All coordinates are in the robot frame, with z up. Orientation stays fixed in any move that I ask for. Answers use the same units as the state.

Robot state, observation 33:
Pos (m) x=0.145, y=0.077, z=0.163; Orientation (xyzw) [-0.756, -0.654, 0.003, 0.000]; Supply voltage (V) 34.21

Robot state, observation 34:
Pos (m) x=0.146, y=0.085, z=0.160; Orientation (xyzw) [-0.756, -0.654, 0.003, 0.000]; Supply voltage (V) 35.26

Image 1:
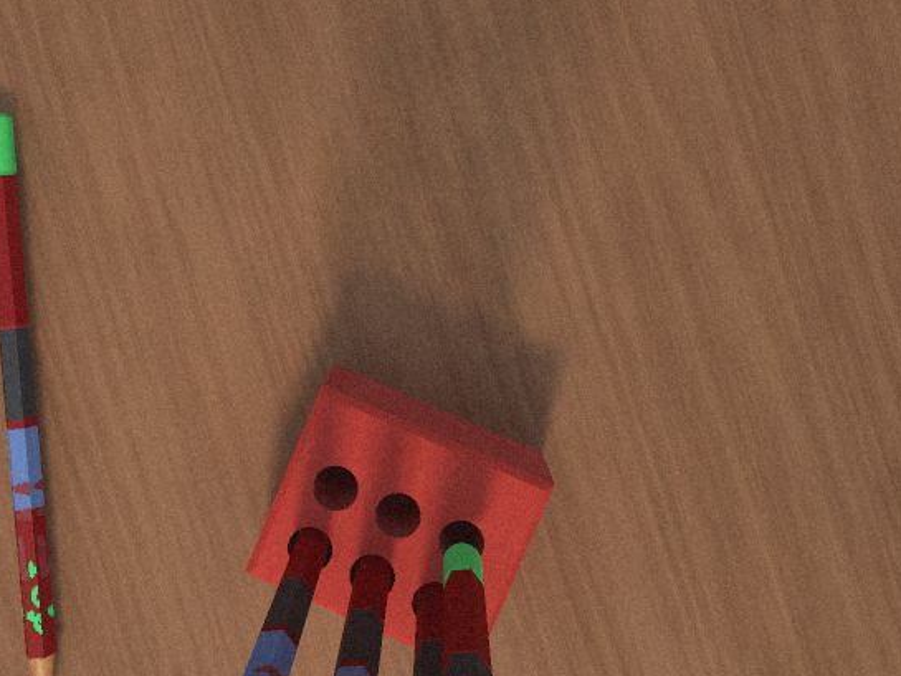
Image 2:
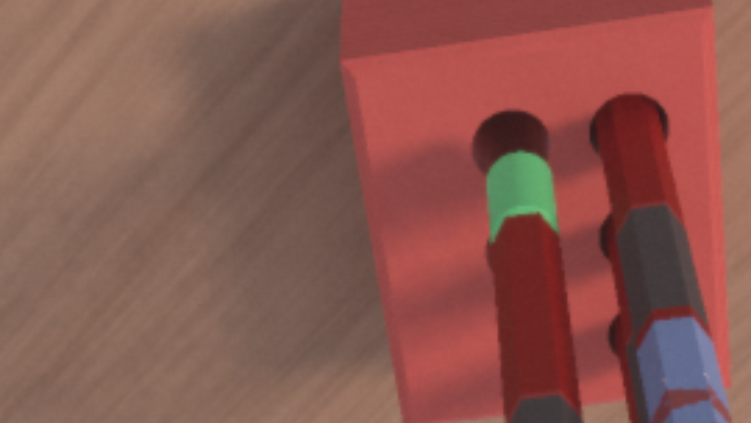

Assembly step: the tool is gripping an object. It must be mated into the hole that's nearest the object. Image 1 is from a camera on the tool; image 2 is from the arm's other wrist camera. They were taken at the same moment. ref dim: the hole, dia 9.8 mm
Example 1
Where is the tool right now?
x=0.146, y=0.085, z=0.160
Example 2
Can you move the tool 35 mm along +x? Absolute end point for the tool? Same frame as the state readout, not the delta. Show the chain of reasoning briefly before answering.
Now at x=0.146, y=0.085, z=0.160
Move by x=0.035, y=0.000, z=0.000
x: 0.146 + 0.035 = 0.181
y: 0.085 + 0.000 = 0.085
z: 0.160 + 0.000 = 0.160
So: x=0.181, y=0.085, z=0.160
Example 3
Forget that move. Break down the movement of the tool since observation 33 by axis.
x=0.001, y=0.008, z=-0.003
